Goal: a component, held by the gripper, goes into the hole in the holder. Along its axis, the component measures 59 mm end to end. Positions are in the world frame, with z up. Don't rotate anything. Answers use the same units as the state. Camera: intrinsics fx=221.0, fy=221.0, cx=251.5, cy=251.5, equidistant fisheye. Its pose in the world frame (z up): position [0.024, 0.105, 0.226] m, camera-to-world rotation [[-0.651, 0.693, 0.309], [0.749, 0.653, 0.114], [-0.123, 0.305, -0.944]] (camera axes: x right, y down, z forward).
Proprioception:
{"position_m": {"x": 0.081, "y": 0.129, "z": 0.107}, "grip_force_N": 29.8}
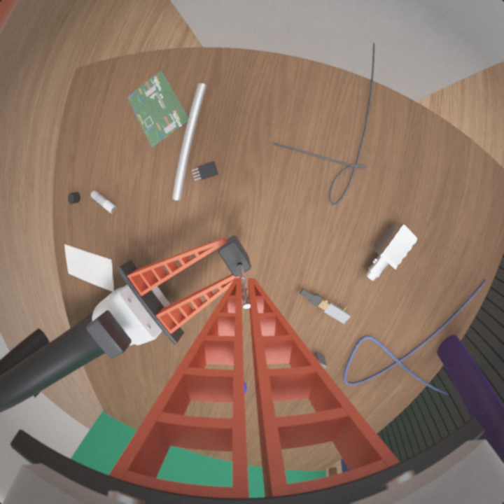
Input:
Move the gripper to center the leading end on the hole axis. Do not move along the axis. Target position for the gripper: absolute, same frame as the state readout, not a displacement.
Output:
{"x": 0.081, "y": 0.129, "z": 0.107}

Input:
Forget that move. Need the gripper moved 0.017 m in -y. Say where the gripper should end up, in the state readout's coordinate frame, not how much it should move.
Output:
{"x": 0.081, "y": 0.112, "z": 0.107}
